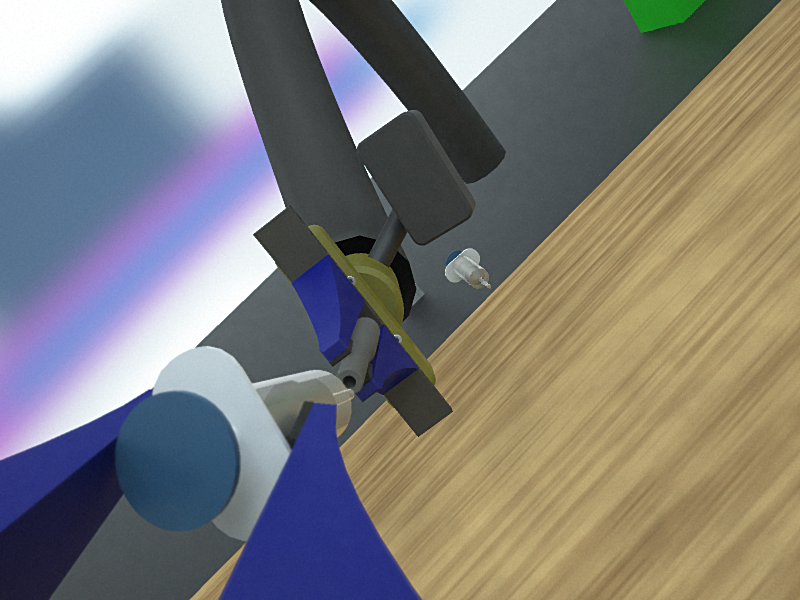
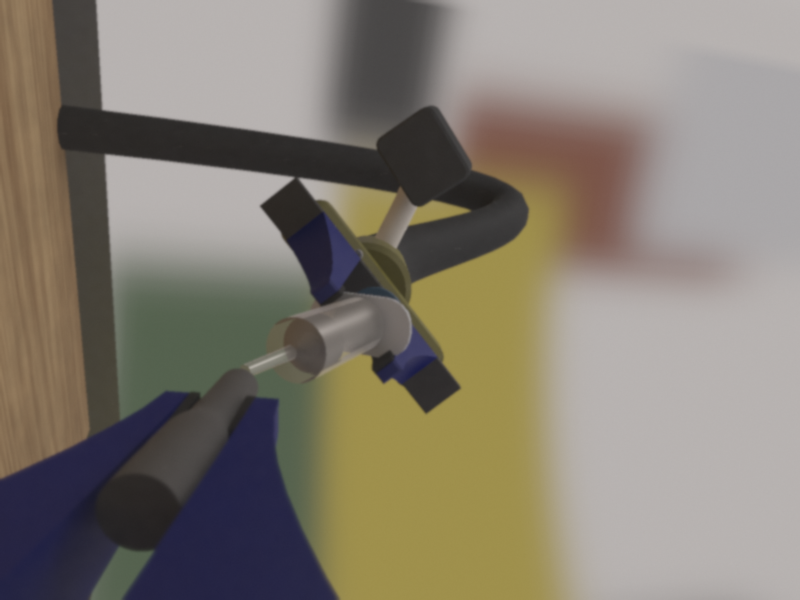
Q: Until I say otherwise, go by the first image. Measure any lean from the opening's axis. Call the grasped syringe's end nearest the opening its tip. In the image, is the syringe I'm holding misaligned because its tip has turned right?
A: Yes
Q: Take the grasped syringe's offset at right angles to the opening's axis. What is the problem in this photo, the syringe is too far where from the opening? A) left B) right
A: B
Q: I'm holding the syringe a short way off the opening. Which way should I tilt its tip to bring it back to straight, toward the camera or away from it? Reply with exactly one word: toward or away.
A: toward
